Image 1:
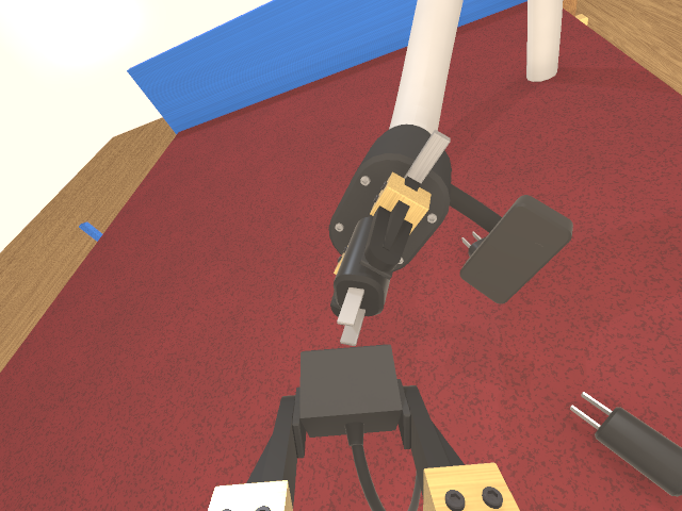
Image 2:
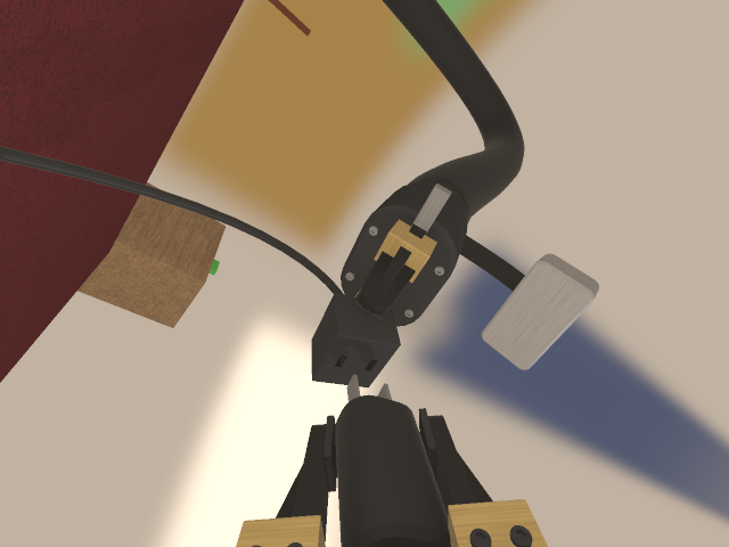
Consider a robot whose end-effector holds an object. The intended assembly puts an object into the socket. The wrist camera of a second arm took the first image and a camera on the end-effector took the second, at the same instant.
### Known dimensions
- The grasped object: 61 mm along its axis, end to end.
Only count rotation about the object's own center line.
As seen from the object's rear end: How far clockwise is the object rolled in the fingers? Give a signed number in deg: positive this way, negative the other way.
28
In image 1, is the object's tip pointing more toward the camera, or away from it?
toward
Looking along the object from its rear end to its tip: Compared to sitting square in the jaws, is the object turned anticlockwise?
no
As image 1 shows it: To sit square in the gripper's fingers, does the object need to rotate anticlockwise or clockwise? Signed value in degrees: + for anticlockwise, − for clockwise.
-28
